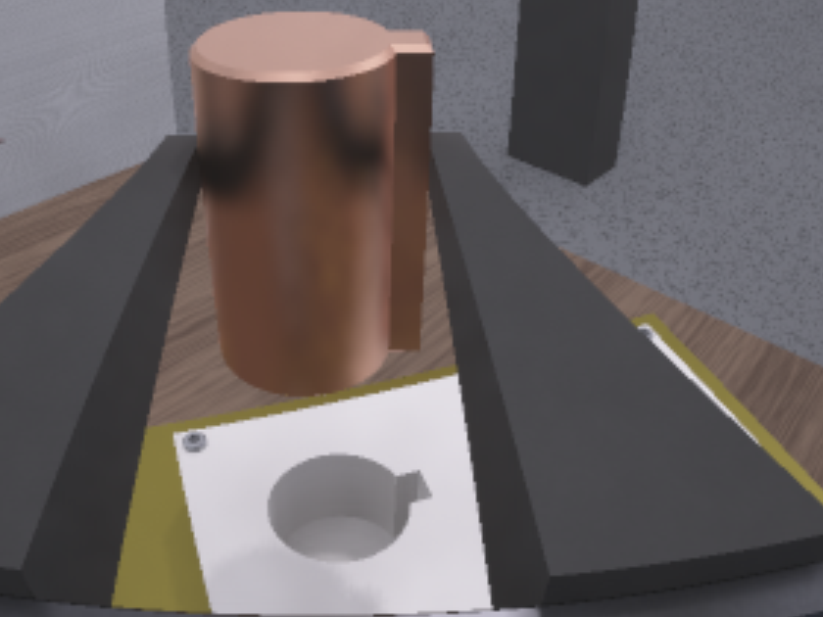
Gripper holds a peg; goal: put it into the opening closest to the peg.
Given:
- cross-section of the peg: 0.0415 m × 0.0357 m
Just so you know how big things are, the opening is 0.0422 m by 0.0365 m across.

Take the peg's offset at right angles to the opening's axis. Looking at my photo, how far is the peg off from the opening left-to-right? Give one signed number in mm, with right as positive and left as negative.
-6.2 mm

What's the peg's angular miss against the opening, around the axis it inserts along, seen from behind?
17 degrees clockwise

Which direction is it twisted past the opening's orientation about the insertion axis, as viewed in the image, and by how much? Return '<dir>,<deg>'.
clockwise,17

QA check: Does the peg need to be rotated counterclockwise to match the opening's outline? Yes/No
Yes
